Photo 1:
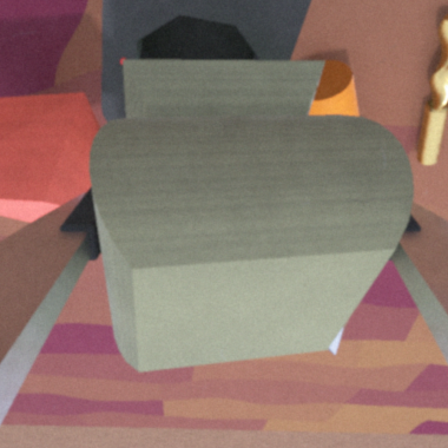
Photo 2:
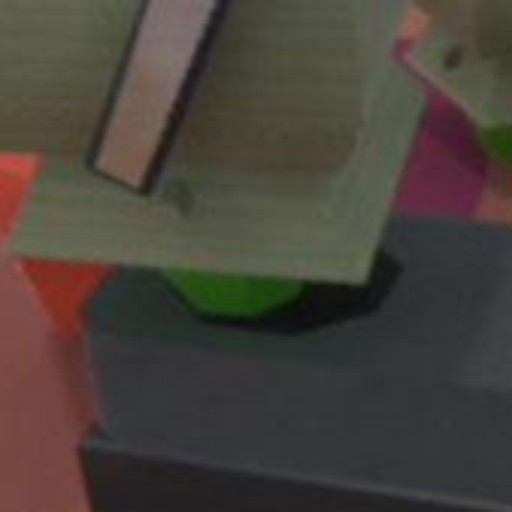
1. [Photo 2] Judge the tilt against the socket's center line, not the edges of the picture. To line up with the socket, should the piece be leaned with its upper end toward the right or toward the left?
Its upper end should be leaned toward the right.

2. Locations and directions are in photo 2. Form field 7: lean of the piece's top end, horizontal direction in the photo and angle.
Left, 3°

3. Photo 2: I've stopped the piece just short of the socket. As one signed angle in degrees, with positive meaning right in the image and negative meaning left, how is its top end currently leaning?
-3°

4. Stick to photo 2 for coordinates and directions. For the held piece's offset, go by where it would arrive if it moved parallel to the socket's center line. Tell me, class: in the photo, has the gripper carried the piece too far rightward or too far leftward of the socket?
It has carried it too far leftward.

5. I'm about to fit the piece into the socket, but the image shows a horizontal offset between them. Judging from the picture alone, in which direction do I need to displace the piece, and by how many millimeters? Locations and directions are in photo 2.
Right, 6.4 mm.

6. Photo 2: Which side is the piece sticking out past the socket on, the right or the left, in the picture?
left

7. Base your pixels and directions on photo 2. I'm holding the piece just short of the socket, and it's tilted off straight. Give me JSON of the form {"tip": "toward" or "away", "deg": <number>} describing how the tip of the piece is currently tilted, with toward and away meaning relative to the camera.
{"tip": "away", "deg": 9}

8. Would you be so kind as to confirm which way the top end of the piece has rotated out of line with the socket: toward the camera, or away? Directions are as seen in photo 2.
Toward

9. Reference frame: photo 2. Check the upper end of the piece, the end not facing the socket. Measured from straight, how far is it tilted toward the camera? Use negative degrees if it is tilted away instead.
9°

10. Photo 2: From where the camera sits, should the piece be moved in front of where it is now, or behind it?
behind

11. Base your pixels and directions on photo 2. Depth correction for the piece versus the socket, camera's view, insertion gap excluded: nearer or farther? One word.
farther

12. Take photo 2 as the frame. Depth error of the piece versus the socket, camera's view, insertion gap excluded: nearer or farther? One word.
nearer
